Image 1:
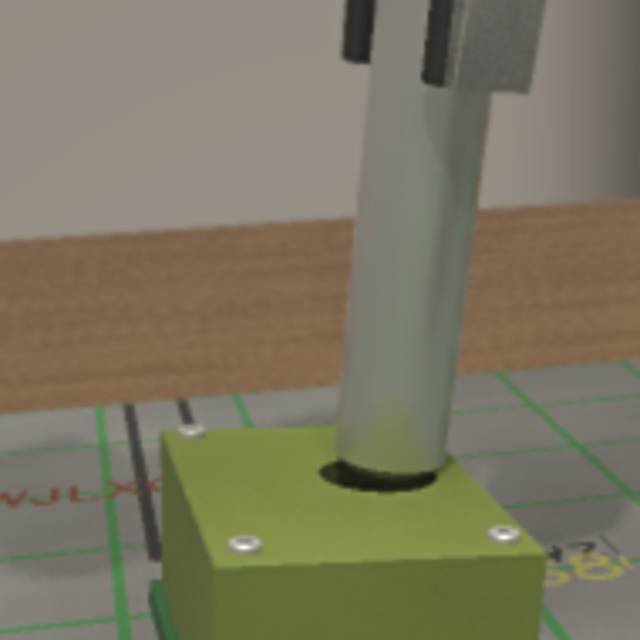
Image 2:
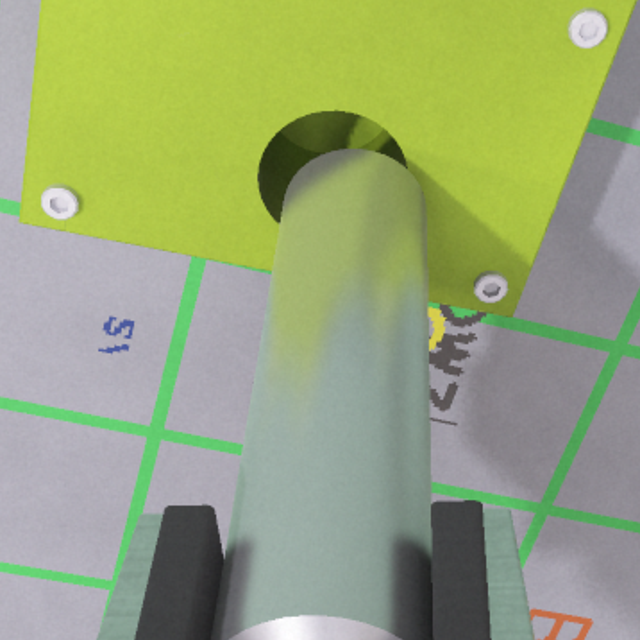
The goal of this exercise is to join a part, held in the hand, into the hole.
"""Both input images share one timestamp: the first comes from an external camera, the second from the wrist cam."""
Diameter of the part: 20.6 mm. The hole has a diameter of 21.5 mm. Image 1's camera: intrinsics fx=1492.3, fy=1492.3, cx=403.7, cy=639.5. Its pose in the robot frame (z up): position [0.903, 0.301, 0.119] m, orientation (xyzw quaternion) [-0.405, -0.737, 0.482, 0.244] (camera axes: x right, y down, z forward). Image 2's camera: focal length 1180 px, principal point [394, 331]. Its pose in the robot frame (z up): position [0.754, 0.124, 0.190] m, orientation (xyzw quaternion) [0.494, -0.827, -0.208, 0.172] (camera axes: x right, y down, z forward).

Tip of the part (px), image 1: [388, 463]
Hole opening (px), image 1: [378, 474]
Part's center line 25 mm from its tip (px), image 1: [403, 330]
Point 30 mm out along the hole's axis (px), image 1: [385, 308]
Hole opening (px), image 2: [333, 180]
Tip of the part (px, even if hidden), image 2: [355, 205]
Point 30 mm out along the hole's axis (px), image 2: [336, 298]
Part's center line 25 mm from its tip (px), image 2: [347, 308]
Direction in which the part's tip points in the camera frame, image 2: [0.01, -0.61, 0.79]
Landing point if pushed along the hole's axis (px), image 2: [355, 202]
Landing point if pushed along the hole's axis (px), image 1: [387, 467]
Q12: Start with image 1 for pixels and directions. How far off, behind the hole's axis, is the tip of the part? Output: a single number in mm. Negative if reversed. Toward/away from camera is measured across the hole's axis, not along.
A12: 5
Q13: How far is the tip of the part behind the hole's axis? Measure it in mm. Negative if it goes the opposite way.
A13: 5
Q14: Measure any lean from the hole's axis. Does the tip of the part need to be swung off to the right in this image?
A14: Yes.
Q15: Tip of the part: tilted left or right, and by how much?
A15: Left by 3°
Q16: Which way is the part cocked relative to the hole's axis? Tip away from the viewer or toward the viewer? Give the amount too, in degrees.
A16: Away, 3°
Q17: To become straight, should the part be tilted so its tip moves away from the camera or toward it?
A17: It should be tilted so its tip moves toward the camera.
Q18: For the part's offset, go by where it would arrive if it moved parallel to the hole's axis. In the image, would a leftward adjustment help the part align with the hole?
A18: Yes
